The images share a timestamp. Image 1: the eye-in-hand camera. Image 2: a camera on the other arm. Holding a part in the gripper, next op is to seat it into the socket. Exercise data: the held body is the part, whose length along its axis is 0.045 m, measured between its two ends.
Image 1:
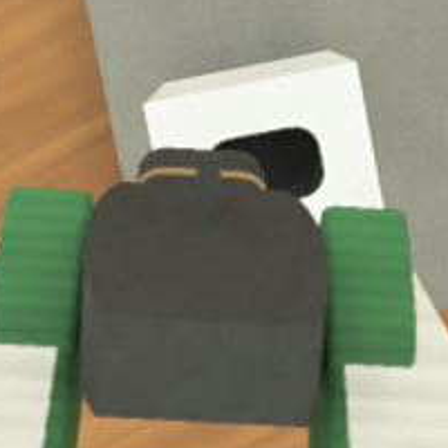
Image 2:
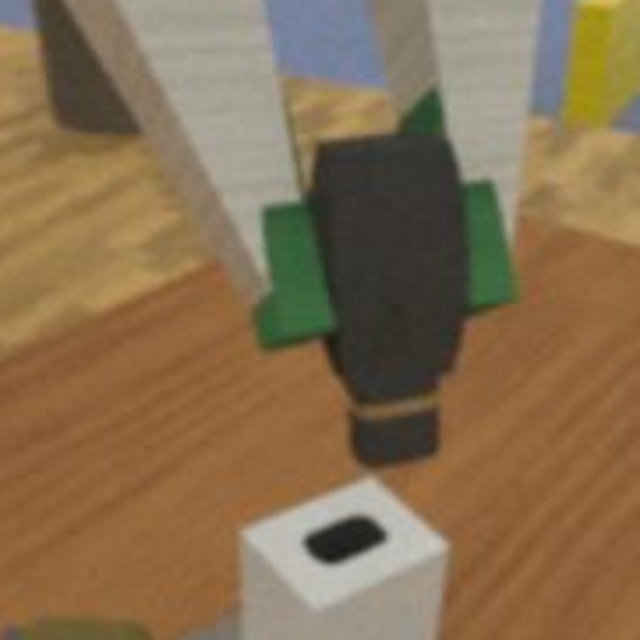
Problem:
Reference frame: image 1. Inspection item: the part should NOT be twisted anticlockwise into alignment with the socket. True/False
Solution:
False

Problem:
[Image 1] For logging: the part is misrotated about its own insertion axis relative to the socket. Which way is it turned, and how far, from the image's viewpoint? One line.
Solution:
clockwise 15 degrees

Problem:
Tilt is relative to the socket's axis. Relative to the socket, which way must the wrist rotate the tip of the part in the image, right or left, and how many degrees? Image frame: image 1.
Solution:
Right, 2 degrees

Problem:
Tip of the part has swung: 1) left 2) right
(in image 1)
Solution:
1

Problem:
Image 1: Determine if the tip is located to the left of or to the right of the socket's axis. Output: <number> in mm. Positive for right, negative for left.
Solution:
-7.3

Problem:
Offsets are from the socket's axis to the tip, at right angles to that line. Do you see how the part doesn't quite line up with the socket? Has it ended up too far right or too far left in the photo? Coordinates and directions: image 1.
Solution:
It's ended up too far left.

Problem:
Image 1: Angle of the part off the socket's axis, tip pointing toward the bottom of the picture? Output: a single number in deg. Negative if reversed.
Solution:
-9

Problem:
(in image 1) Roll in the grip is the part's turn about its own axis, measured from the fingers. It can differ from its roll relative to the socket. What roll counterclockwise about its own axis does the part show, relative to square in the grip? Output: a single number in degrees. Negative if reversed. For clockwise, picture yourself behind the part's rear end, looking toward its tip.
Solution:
0

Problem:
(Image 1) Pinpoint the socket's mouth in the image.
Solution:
(266, 168)

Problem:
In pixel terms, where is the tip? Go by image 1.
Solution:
(199, 185)

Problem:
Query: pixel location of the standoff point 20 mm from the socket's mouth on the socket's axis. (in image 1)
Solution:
(270, 193)

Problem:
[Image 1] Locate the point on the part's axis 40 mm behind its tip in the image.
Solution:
(203, 344)

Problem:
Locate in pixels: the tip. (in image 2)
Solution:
(395, 451)

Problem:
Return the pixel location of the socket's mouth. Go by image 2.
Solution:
(345, 539)

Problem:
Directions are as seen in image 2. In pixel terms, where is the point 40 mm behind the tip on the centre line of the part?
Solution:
(386, 179)

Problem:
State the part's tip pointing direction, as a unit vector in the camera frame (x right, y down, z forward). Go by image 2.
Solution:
[-0.01, 0.83, 0.56]

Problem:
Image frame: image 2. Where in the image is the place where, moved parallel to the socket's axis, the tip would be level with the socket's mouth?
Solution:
(388, 528)

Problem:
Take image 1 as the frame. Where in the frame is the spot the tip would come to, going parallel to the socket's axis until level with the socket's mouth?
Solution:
(203, 167)
